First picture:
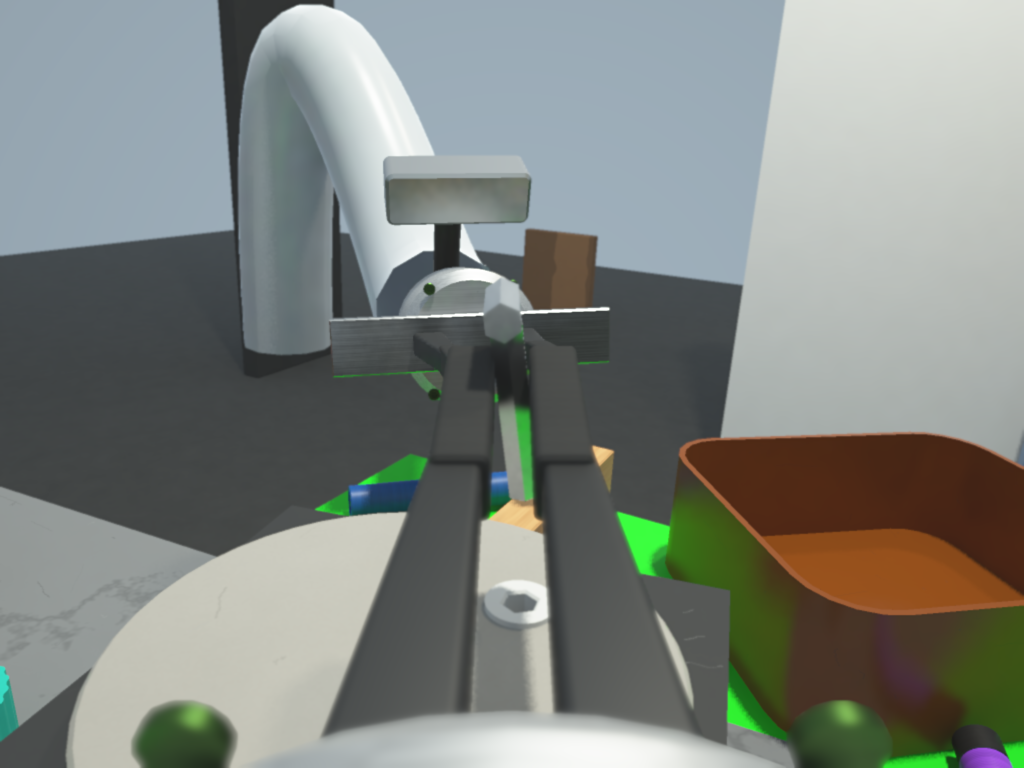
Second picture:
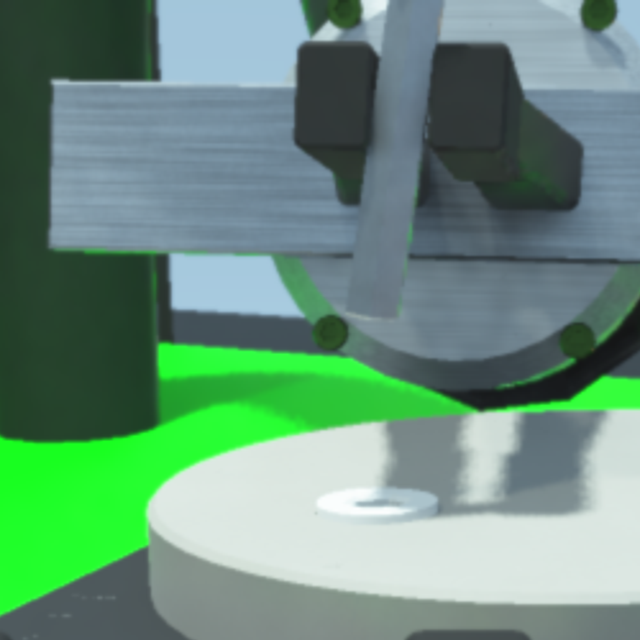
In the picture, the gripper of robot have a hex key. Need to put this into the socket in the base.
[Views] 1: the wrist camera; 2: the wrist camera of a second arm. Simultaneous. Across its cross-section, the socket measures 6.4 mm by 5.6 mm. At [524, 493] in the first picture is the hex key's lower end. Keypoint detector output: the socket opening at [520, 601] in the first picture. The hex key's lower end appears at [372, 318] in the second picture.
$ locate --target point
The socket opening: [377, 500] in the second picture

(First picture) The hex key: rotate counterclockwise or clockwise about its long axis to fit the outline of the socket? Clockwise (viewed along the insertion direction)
Clockwise

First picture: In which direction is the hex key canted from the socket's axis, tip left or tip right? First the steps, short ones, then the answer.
Tip at [524, 493]
30 mm back along its center line: [506, 328]
If it were straight, that would be at [534, 325]
The difference has a component of 28.2 px left
At about 6.28 px/mm, that's 28.2 / 6.28 = 4.5 mm
Its upper end leans asin(4.5 / 30) = 9° that way, so its tip points right
=> Right

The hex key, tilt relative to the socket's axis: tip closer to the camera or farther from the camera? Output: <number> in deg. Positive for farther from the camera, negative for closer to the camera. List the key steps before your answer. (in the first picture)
If it were straight, the hex key would be seen about 63° from end-on
It's seen about 60° from end-on
Its upper end leans 63 - 60 = 3° closer to the camera, so its tip points farther from the camera
=> +3

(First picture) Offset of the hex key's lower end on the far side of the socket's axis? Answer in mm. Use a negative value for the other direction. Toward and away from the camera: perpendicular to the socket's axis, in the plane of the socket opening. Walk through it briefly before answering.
The first picture: tip at [524, 493], socket at [520, 601]
The second picture: tip at [372, 318], socket at [377, 500]
Let g be the gap along the axis, d the offset away from the first picture's camera, and s the offset to the right in the first picture
s ≈ -0.3 mm
In the first picture it looks 17.8 mm out along the axis: 0.82 g + 0.57 d = 17.8
In the second picture it looks 18.4 mm out along the axis: 0.98 g - 0.21 d + 0.04 s = 18.4
Solving: g = 19.5 mm, d = 3.2 mm
=> +3.2
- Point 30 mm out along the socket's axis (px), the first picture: [529, 445]
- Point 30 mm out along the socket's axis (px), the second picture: [372, 209]
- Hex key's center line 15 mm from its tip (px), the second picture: [393, 165]
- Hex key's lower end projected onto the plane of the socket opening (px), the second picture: [375, 507]
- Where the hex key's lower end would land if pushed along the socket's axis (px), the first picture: [519, 590]

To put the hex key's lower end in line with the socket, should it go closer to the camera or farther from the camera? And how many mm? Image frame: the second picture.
3.1 mm farther

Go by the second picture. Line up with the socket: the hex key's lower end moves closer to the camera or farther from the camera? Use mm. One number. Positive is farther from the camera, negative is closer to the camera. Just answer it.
+3.1

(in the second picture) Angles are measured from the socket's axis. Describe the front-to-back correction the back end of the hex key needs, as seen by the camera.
Leaning toward the camera

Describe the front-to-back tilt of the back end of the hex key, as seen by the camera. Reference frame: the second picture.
Leaning away from the camera
